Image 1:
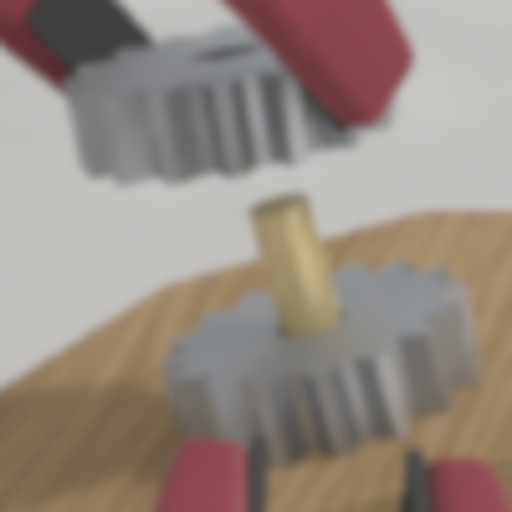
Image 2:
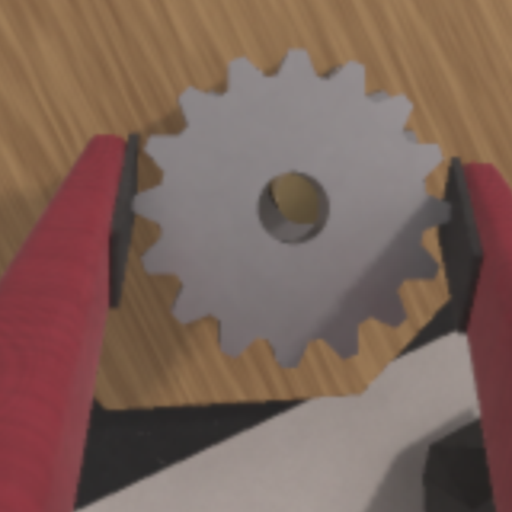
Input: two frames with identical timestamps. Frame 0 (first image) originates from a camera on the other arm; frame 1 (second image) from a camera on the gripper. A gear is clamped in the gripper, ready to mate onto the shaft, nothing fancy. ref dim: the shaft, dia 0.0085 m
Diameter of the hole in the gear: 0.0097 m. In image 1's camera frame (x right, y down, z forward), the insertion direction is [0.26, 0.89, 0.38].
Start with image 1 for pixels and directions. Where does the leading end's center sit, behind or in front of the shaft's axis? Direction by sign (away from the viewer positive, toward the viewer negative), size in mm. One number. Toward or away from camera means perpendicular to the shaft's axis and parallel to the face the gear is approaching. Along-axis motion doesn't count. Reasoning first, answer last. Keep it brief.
Leading end at (239, 139), shaft at (277, 204)
Gap along the axis ≈ 9.3 mm
Pushed straight on, it lands at (257, 205)
Its miss has a component of 4.2 px away from the viewer
Scale that way ≈ 2.07 px/mm
Offset = 4.2 / 2.07 = 2.0 mm
Answer: 2.0

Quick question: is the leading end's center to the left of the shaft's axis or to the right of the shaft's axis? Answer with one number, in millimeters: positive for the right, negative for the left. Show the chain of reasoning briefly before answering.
Leading end at (239, 139), shaft at (277, 204)
Gap along the axis ≈ 9.3 mm
Pushed straight on, it lands at (257, 205)
Its miss has a component of 19.9 px to the left
Scale that way ≈ 7.53 px/mm
Offset = 19.9 / 7.53 = 2.6 mm
Answer: -2.6
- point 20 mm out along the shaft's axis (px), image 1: (237, 59)
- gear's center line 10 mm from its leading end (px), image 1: (225, 65)
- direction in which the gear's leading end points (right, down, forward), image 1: [0.17, 0.92, 0.35]
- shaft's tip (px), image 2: (304, 196)
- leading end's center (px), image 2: (285, 206)
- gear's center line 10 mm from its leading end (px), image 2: (292, 207)
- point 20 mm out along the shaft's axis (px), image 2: (314, 211)
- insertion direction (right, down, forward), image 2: [-0.02, -0.06, 1.00]
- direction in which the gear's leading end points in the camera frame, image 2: [-0.07, 0.03, 1.00]
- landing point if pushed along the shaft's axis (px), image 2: (282, 200)
